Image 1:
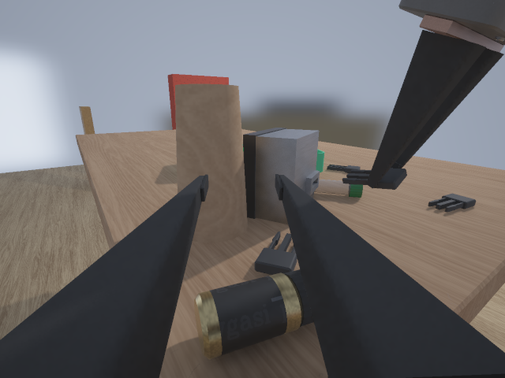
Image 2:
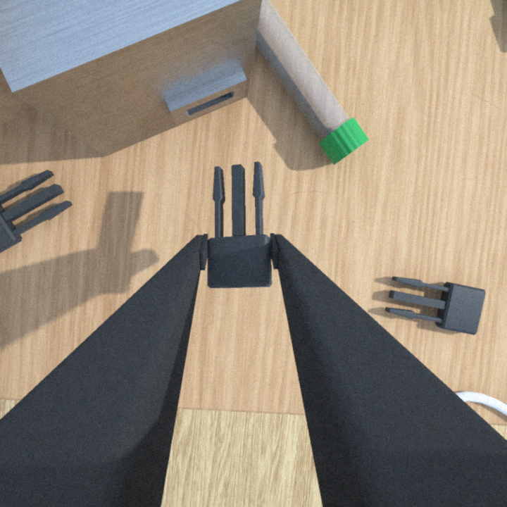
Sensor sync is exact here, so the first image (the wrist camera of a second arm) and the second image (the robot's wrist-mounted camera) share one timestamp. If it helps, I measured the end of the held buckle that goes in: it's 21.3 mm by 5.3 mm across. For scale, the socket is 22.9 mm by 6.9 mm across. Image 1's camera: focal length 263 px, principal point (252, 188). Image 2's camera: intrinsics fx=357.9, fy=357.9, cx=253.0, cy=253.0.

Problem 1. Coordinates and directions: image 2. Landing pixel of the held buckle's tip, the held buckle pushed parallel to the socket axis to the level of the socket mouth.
(206, 94)
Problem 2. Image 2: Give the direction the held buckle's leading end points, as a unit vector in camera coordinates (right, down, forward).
[-0.02, -0.99, 0.13]
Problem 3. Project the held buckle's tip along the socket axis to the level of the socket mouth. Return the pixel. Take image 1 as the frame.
(315, 172)
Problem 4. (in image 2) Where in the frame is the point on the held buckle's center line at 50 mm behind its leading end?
(239, 287)
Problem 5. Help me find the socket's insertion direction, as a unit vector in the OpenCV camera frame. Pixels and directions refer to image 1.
[-0.89, -0.14, 0.43]
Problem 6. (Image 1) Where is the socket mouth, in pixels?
(315, 182)
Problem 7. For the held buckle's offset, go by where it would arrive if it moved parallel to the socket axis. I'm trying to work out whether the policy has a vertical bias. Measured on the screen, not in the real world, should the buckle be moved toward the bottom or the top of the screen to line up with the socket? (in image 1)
Bottom
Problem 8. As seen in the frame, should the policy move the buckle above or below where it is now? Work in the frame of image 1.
Below
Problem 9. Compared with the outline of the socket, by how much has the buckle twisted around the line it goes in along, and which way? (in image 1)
Anticlockwise, 17°.
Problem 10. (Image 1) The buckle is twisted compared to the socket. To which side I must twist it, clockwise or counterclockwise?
Clockwise
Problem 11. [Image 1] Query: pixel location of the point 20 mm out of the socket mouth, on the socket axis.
(334, 185)
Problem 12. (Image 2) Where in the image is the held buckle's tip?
(238, 166)
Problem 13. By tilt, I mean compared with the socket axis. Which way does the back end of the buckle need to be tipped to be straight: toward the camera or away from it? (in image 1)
The back end needs to be tipped away from the camera.
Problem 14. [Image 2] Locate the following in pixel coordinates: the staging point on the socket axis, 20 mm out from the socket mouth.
(228, 146)
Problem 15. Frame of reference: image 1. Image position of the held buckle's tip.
(347, 176)
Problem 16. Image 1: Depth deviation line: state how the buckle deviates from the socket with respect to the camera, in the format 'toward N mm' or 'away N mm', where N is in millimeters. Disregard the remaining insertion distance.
toward 4 mm
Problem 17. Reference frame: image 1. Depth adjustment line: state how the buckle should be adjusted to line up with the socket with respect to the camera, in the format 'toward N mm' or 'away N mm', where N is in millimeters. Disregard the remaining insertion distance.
away 4 mm
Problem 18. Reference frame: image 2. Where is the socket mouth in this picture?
(209, 103)
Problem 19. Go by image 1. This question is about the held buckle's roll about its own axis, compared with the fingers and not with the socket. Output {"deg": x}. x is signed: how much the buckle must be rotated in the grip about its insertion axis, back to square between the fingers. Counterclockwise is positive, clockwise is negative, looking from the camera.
{"deg": -17}
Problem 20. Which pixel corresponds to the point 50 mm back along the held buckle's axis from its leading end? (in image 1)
(401, 178)
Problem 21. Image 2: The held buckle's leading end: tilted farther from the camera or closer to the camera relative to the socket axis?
farther
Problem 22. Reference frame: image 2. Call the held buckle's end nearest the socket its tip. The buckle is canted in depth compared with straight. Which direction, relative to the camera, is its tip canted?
Away from the camera
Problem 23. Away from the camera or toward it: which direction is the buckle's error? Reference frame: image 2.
Toward the camera.
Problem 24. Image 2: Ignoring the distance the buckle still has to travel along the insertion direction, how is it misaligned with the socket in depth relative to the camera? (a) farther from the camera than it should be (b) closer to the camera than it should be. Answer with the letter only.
b
